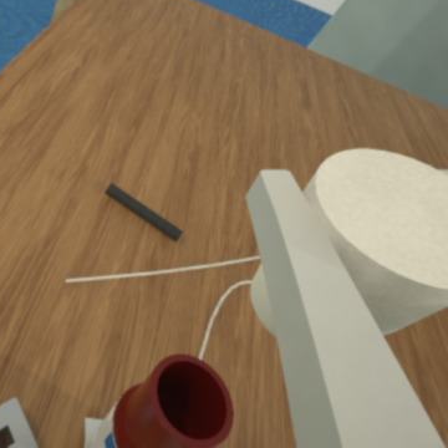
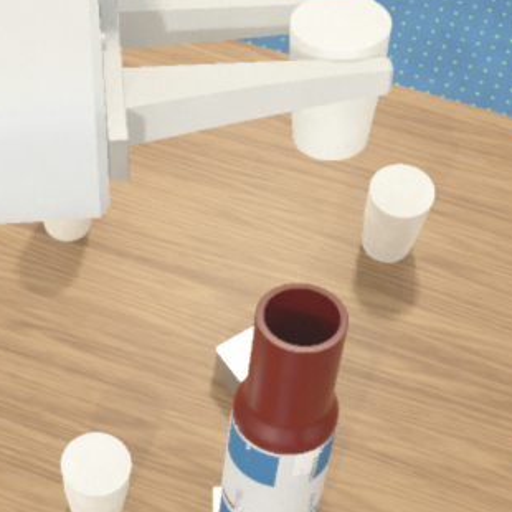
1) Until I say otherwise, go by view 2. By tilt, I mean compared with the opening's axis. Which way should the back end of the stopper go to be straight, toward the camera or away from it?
Toward the camera, by 4°.

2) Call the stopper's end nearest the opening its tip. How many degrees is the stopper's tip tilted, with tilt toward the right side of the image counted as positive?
4°

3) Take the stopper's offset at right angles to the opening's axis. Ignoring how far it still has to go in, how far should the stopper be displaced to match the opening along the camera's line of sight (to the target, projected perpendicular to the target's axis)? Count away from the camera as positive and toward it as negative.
-1.4 mm

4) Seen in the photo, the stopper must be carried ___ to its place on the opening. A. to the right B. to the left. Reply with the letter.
A
